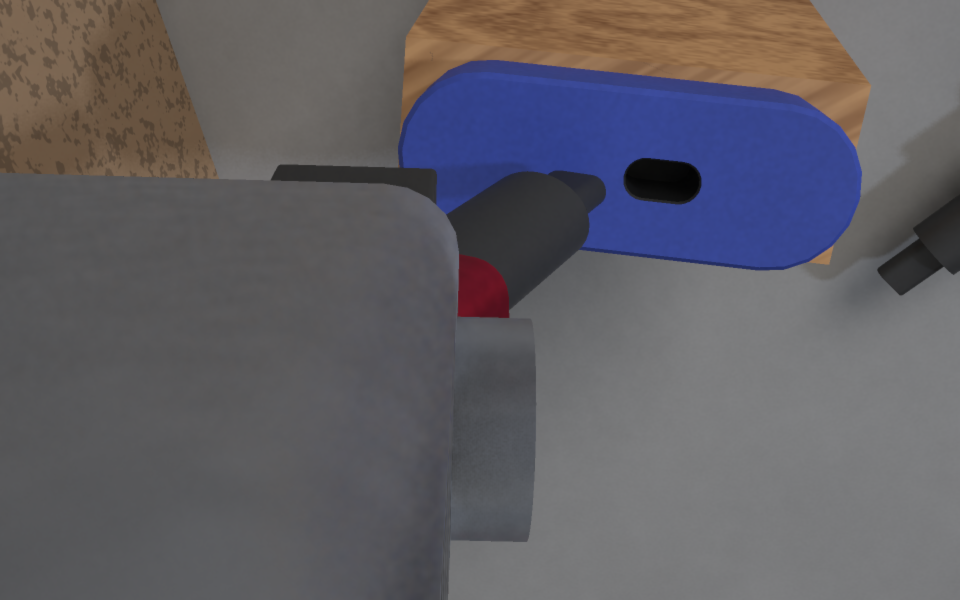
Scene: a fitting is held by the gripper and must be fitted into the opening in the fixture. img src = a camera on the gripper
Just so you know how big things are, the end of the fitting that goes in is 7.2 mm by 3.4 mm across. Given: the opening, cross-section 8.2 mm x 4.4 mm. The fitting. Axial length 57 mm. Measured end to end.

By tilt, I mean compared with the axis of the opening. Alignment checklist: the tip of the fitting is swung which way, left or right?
right
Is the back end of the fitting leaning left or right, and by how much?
Left, 24°
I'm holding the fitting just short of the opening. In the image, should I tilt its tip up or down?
Down
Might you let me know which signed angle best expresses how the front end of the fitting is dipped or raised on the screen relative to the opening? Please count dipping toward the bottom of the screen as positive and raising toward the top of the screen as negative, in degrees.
-6°
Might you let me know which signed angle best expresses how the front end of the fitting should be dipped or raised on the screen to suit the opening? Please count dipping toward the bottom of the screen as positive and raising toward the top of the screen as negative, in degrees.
+6°
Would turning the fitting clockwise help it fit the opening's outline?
Yes.
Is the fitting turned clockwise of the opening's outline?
No.
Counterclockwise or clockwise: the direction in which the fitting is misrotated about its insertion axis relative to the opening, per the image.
counterclockwise
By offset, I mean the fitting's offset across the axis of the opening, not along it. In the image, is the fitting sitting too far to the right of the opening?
No
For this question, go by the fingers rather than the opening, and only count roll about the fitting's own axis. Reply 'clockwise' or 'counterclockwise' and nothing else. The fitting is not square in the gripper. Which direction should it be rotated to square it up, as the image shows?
clockwise
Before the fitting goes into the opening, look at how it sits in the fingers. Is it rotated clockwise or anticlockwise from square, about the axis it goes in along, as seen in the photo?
It's rotated anticlockwise from square.
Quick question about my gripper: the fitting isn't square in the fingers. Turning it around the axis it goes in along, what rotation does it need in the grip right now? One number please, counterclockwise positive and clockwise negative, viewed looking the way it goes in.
-6°
